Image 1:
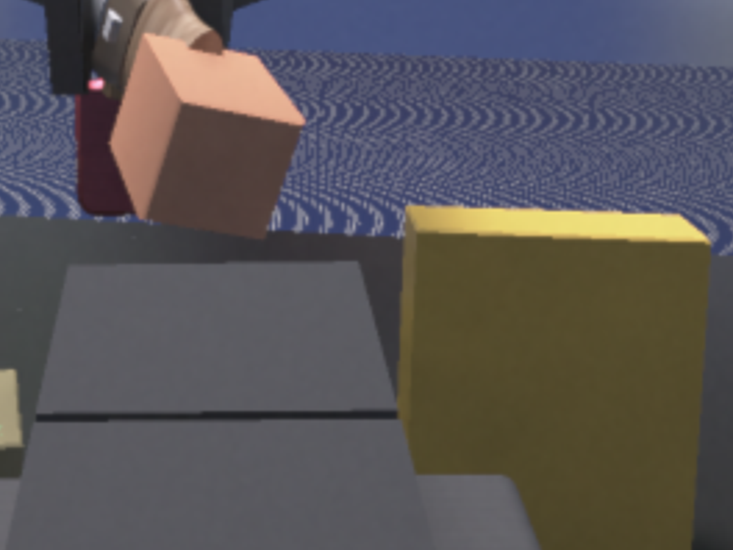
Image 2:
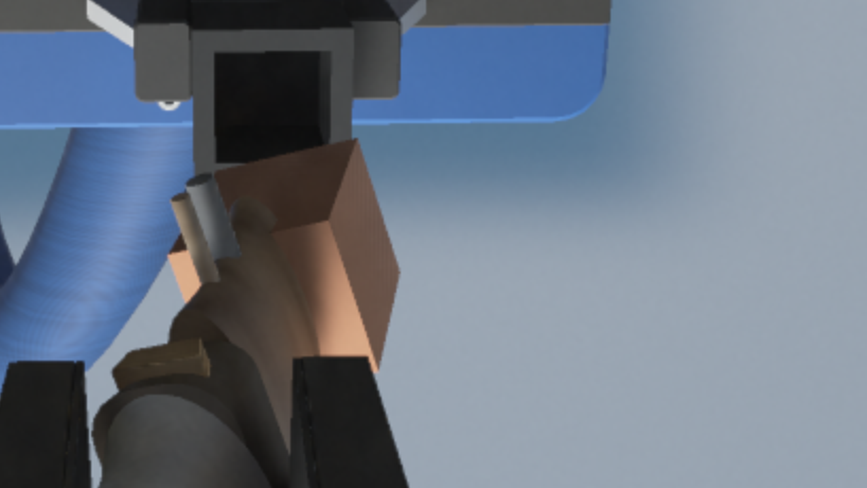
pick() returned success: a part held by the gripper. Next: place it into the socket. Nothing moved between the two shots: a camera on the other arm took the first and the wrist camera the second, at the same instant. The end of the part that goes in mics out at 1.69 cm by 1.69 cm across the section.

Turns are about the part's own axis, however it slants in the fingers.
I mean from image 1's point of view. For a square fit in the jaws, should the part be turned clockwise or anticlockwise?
anticlockwise
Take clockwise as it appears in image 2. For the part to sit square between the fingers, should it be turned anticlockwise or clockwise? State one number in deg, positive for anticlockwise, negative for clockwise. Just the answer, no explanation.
-19
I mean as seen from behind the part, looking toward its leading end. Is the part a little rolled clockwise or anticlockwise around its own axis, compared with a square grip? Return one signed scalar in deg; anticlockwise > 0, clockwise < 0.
+19
